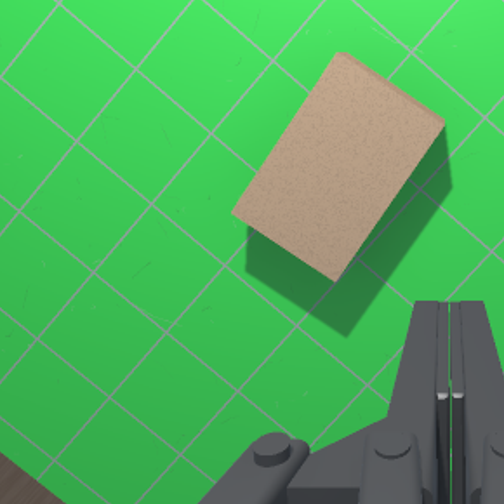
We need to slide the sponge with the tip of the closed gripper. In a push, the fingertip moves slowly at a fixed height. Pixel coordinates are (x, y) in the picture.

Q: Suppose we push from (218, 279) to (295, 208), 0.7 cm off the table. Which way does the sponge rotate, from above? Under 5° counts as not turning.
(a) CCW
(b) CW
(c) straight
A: c
